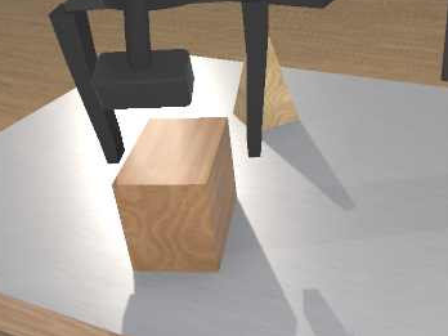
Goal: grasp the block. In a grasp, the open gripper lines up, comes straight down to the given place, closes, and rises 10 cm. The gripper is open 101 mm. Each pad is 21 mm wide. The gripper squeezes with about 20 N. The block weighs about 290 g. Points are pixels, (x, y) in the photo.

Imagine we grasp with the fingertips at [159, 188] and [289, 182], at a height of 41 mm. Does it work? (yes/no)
no
